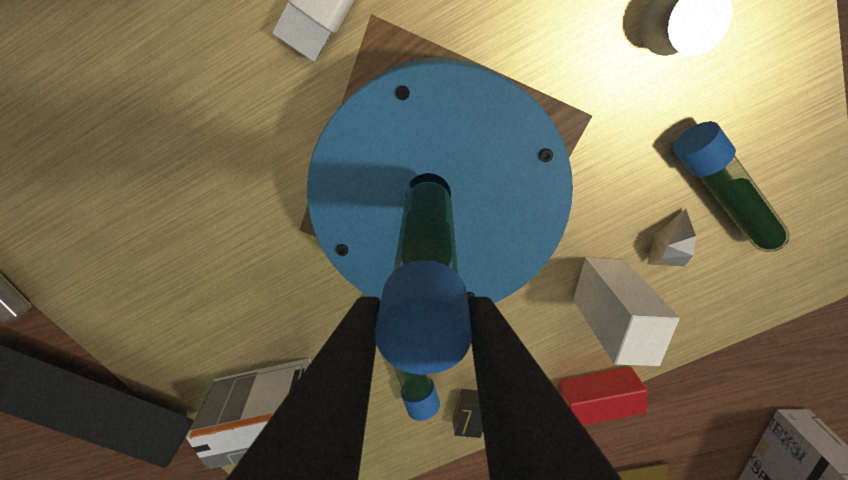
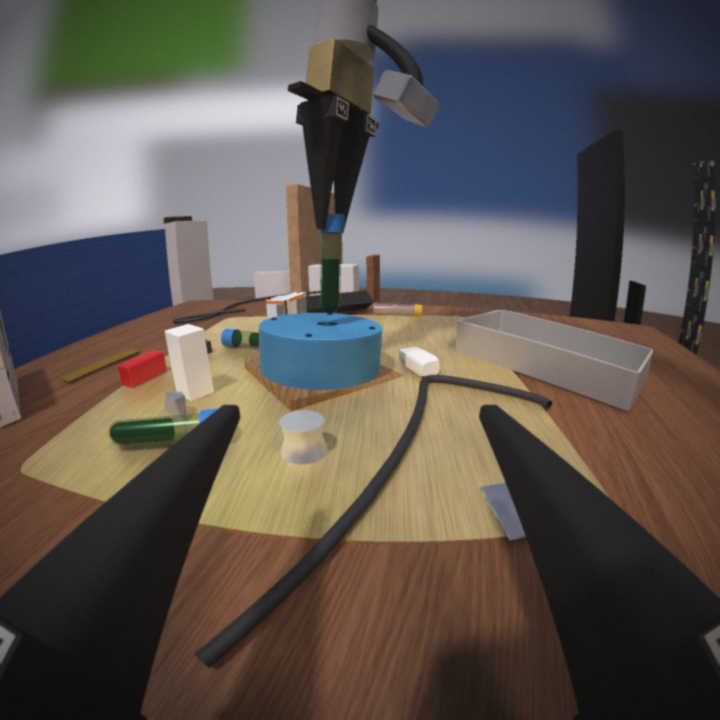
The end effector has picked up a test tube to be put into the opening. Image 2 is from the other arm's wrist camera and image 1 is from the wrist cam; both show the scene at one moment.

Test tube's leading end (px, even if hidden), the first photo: (428, 197)
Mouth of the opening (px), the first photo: (428, 195)
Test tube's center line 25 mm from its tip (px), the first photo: (427, 225)
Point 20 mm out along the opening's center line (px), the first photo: (428, 214)
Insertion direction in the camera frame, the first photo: [0.01, -0.41, 0.91]
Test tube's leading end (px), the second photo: (329, 313)
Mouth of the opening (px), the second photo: (327, 323)
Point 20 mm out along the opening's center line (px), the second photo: (328, 300)
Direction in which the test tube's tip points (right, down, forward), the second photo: [-0.03, 0.96, 0.29]
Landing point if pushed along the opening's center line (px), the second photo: (329, 324)
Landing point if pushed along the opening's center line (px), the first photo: (428, 189)

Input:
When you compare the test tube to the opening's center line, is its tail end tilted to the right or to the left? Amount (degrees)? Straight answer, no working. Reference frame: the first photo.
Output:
Left, 1°

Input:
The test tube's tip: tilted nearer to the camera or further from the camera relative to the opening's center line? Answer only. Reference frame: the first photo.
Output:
Nearer

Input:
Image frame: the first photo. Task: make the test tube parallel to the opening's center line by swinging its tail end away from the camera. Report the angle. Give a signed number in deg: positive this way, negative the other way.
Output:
-2

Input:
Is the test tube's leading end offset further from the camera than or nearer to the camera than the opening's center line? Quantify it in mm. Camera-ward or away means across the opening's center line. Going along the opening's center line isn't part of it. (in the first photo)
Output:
Nearer, 2.3 mm

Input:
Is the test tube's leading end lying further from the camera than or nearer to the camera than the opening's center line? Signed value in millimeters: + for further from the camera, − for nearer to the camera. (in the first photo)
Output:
-2.3
